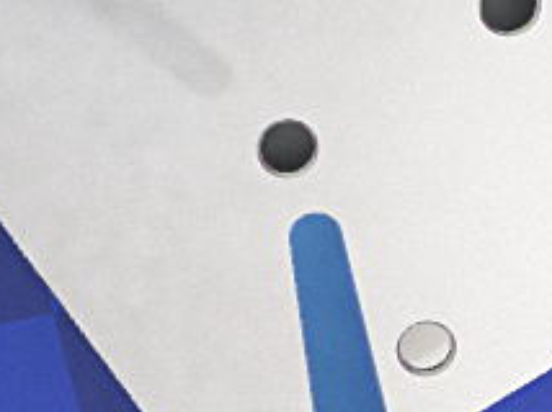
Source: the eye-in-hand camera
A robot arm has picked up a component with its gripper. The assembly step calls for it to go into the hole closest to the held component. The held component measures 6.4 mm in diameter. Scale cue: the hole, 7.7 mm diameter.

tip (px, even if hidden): [315, 236]
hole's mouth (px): [287, 148]
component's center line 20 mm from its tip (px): [329, 309]
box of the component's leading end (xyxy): [293, 215, 337, 256]
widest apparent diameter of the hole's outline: 54 px
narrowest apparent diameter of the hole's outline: 51 px
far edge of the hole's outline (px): [293, 173]
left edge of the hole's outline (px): [261, 154]
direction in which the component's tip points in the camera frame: [0.00, -0.19, 0.98]
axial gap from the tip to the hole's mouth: 33.2 mm
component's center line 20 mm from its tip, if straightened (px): [332, 309]
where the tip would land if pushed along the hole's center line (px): [295, 148]
